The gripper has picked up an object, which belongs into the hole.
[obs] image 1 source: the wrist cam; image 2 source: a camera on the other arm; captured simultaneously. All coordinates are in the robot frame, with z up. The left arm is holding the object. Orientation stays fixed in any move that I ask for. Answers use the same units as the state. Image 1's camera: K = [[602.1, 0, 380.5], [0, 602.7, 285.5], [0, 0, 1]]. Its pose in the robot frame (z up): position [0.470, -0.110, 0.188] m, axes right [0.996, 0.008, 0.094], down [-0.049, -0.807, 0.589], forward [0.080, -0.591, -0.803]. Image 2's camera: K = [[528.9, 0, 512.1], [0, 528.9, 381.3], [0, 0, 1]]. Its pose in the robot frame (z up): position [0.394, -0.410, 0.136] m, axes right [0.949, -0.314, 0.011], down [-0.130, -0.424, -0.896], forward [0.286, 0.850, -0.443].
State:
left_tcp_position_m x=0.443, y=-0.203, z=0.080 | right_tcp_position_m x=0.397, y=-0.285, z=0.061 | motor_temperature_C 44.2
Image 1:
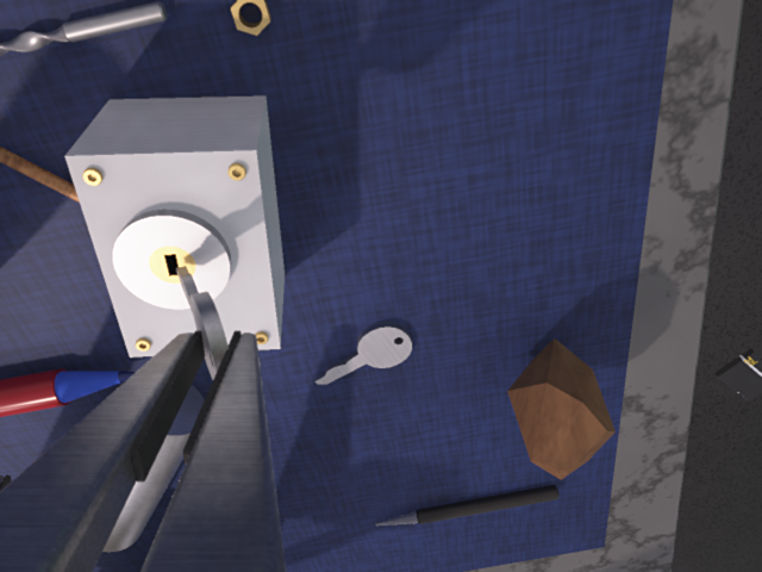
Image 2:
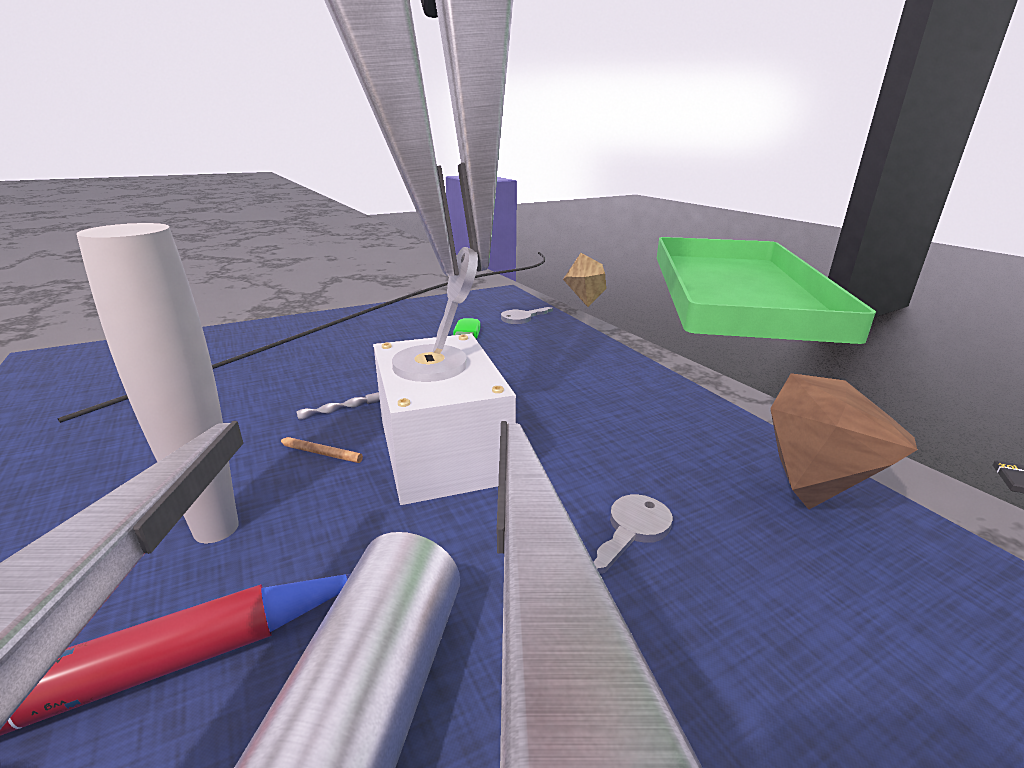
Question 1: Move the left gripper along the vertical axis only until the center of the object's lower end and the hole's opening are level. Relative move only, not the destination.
x=0.000, y=0.000, z=-0.002
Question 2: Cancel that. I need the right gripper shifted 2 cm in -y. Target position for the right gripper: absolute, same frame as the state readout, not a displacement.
x=0.397, y=-0.305, z=0.061
